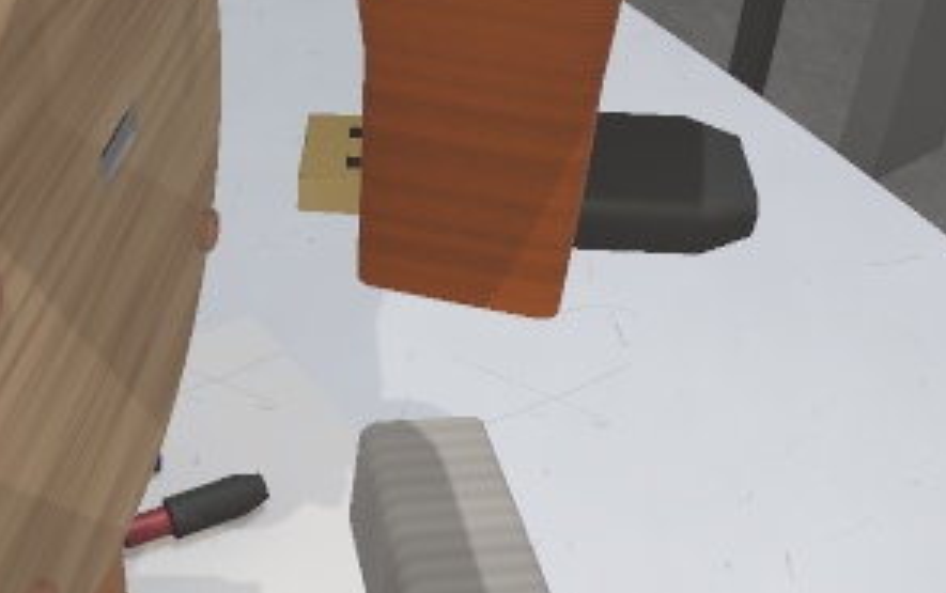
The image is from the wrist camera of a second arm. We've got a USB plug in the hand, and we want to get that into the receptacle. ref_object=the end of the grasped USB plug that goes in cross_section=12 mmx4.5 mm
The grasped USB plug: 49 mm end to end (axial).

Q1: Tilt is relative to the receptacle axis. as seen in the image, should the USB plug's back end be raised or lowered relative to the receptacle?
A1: it should be lowered.
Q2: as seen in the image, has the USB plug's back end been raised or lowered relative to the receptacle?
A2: it's been raised.
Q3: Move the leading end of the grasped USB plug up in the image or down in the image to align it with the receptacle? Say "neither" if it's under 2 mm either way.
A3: neither
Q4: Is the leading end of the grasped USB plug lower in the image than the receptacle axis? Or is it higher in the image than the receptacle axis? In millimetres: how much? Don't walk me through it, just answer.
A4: 0.8 mm higher
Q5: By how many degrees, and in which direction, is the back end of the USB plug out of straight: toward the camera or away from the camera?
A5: 4.3°, away from the camera
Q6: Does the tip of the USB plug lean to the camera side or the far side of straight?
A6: It leans to the camera side, by 4.3°.
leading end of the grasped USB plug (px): [303, 160]
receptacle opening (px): [119, 142]
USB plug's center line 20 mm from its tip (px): [487, 172]
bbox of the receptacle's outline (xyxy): [99, 96, 137, 192]
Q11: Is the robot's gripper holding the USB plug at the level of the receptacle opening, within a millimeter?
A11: no
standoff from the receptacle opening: 21.0 mm
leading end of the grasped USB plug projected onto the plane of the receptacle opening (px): [119, 135]
